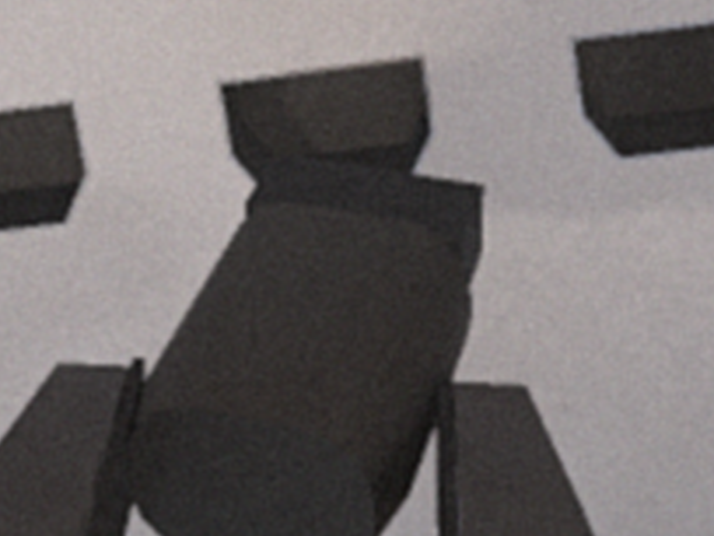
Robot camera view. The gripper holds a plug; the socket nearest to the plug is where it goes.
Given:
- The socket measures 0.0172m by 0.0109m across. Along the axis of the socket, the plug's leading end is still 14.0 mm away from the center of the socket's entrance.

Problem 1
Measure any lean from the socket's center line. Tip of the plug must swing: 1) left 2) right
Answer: 1
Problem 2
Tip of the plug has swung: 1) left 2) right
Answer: 2
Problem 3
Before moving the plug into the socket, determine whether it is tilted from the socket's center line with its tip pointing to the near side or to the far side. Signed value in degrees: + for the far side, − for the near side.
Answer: -6.4
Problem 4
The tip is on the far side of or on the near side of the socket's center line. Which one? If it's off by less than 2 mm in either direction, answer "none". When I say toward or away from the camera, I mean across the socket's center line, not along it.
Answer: none
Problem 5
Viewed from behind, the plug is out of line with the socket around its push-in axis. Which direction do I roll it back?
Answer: Counterclockwise
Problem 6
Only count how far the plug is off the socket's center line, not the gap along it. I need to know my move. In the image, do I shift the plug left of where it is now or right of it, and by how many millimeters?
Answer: Left of it, 4 mm
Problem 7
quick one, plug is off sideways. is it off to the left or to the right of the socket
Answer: to the right
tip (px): (378, 224)
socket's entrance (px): (329, 131)
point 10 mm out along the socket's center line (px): (324, 183)
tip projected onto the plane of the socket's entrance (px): (380, 148)
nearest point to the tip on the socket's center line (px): (322, 206)
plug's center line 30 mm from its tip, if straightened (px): (371, 444)
